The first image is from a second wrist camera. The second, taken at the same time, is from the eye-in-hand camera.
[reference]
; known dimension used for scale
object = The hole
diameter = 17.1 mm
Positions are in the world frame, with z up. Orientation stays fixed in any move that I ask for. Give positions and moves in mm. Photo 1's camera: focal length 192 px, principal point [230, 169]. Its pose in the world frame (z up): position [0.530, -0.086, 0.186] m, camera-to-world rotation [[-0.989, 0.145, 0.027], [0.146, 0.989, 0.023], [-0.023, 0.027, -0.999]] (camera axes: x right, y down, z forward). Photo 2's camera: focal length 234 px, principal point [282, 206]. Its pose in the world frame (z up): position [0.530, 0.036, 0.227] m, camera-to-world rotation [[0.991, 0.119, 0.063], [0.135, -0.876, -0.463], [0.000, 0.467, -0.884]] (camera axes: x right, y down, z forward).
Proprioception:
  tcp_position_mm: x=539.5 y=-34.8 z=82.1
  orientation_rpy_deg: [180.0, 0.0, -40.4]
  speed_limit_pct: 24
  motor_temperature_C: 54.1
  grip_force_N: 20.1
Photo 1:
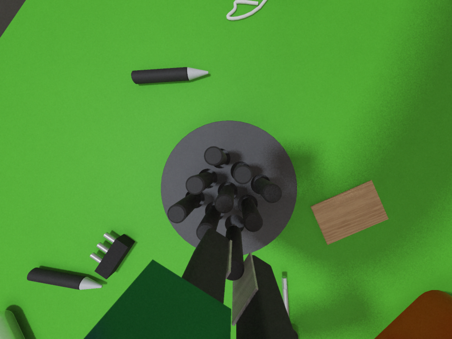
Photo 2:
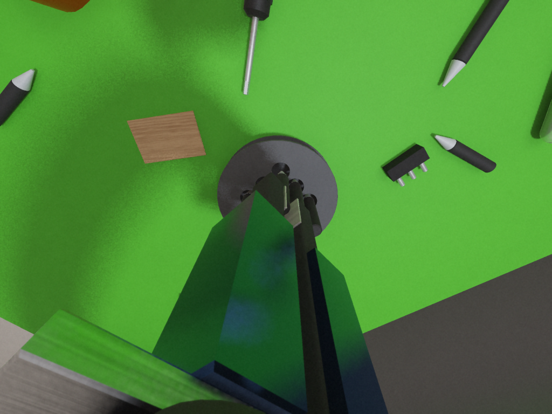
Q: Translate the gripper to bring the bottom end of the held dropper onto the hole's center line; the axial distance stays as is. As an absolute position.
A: x=538.6 y=-34.9 z=82.1
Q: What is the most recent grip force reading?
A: 20.1 N
